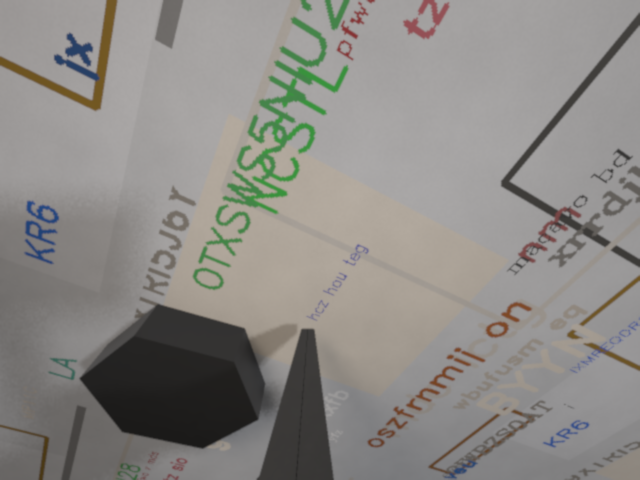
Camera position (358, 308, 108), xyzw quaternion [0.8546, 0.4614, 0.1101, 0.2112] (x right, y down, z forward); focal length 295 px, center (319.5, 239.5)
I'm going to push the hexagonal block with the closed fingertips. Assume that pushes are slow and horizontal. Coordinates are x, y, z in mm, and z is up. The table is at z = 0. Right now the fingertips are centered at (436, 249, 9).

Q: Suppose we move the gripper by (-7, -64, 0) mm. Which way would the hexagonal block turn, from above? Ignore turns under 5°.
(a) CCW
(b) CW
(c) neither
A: c
